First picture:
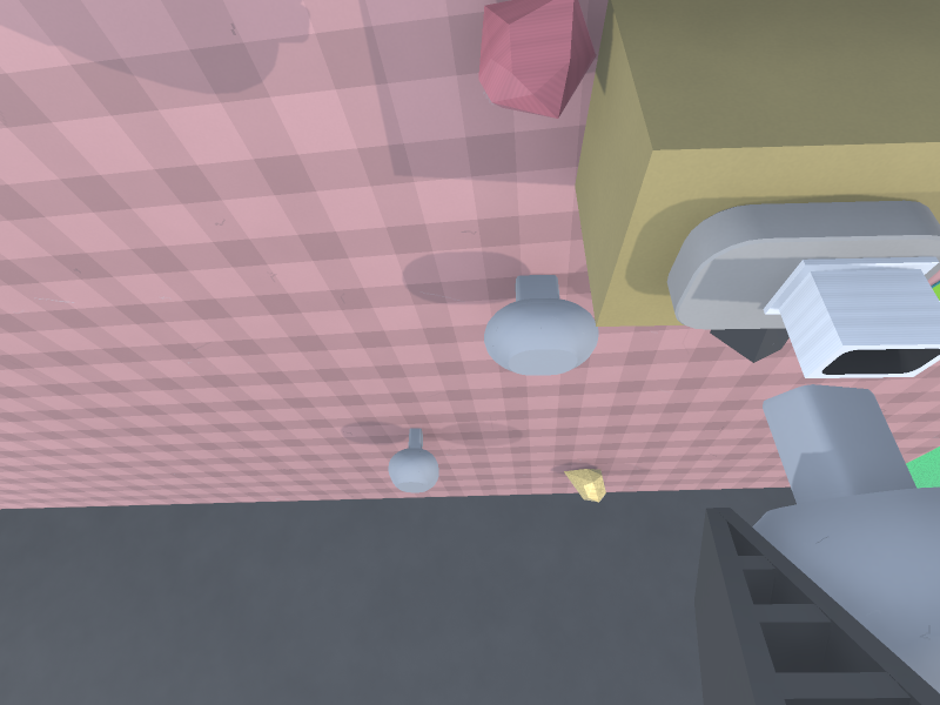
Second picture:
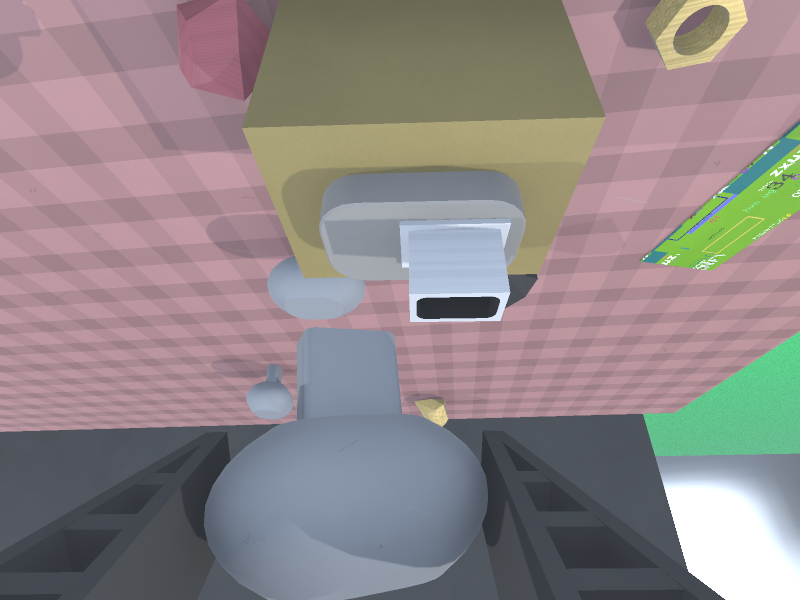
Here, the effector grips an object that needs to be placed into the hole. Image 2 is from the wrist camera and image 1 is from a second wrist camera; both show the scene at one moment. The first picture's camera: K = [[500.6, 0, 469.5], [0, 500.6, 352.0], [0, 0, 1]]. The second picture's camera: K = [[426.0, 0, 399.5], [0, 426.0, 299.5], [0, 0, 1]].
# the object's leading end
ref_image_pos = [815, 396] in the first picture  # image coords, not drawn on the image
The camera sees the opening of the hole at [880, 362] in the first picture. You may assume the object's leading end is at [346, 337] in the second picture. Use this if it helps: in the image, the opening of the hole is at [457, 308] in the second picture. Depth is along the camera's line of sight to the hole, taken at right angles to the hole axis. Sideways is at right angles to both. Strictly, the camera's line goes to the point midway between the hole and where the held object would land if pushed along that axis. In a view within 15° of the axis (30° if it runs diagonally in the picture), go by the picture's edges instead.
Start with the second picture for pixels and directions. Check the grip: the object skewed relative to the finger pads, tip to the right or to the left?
Left
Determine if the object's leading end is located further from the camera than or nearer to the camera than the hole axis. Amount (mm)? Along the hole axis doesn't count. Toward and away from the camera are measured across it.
Nearer, 11 mm
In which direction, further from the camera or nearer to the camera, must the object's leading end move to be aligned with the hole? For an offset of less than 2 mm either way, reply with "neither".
Further
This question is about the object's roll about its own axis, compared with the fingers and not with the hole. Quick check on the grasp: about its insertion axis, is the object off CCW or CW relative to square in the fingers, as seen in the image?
CW
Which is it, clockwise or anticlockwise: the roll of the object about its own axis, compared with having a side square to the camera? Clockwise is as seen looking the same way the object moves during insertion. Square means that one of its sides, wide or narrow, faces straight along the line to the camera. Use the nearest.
Clockwise
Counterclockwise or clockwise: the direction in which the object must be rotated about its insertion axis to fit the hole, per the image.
counterclockwise
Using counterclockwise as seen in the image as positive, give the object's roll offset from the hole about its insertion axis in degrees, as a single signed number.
-25
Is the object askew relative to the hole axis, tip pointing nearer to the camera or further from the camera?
Nearer
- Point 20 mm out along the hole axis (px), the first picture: [929, 465]
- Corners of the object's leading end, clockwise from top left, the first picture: [758, 402], [806, 383], [873, 389], [823, 406]
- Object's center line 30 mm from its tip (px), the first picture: [902, 607]
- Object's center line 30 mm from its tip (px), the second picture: [355, 517]
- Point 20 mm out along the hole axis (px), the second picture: [463, 396]
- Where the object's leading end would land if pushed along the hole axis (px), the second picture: [350, 281]
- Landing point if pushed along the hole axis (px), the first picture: [790, 331]
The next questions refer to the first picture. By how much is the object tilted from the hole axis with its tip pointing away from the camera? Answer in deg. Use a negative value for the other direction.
-8
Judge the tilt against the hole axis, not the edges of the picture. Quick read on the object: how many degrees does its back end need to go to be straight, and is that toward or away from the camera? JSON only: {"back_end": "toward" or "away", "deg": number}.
{"back_end": "toward", "deg": 8}
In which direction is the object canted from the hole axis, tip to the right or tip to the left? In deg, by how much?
0°
